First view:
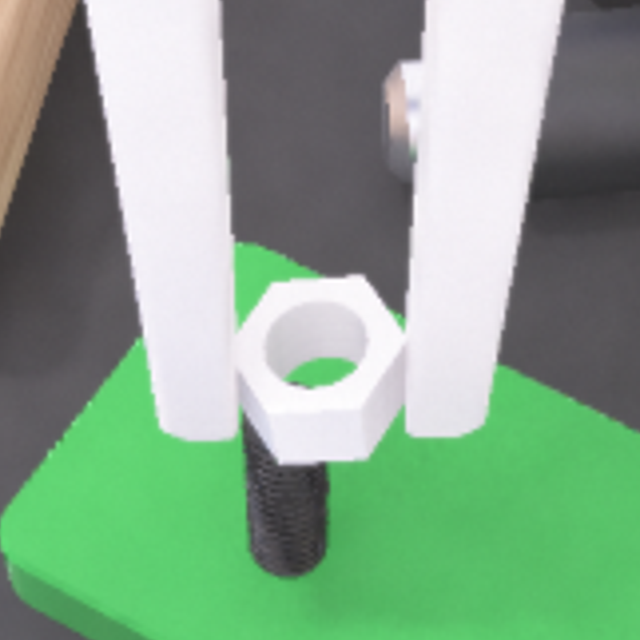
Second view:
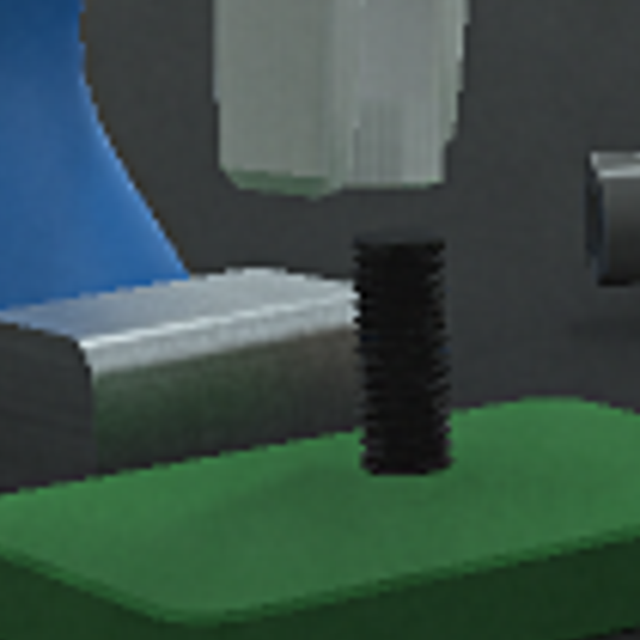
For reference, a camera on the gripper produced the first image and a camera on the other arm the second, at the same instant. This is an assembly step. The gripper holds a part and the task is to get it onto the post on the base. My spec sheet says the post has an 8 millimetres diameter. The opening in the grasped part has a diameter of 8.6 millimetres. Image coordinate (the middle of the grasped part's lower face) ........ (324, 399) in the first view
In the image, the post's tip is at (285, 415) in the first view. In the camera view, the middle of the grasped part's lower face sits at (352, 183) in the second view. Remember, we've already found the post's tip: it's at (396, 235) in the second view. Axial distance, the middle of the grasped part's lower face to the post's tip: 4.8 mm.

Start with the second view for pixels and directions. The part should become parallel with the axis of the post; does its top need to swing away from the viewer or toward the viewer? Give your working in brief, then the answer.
If it were straight, the part would be seen about 82° from end-on
It's seen about 88° from end-on
Its top leans 88 - 82 = 6° away from the viewer, so its leading end points toward the viewer
Answer: toward

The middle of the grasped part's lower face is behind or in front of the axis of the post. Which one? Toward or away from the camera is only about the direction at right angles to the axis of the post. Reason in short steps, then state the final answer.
The second view: leading end at (352, 183), post at (396, 235)
The first view: leading end at (324, 399), post at (285, 415)
Let g be the gap along the axis, d the offset away from the second view's camera, and s the offset to the right in the second view
s ≈ -3.4 mm
In the second view it looks 4.4 mm out along the axis: 0.99 g + 0.16 d = 4.4
In the first view it looks 3.4 mm across the axis (right is positive): -0.91 d - 0.41 s = 3.4
Solving: g = 4.8 mm, d = -2.2 mm
Answer: in front

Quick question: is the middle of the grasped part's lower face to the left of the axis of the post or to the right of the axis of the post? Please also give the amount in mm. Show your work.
Leading end at (352, 183), post at (396, 235)
Gap along the axis ≈ 4.8 mm
Pushed straight on, it lands at (355, 241)
Its miss has a component of 42.0 px to the left
Scale that way ≈ 12.18 px/mm
Offset = 42.0 / 12.18 = 3.4 mm
Answer: 3.4 mm left
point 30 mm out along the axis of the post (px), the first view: (279, 135)
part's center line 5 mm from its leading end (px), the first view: (318, 359)
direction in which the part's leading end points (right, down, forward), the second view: [0.00, 1.00, 0.02]
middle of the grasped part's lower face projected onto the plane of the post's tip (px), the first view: (324, 436)

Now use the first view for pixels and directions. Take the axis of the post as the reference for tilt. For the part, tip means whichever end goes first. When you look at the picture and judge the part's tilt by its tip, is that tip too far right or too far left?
The tip is too far right.

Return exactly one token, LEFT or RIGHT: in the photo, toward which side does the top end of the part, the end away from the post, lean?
LEFT

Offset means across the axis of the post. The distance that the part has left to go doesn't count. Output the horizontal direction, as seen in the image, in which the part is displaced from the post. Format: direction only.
right

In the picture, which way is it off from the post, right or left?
right
